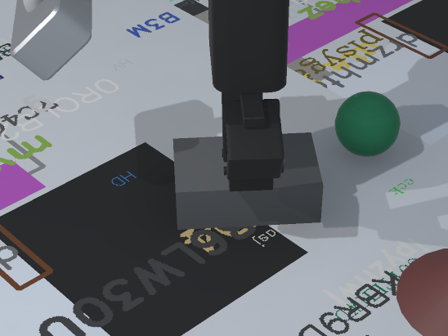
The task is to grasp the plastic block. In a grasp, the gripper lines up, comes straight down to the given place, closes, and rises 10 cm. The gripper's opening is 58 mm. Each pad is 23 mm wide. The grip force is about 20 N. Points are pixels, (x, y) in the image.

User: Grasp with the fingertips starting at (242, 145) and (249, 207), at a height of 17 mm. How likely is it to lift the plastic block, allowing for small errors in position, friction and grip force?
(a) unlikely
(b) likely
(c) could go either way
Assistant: b
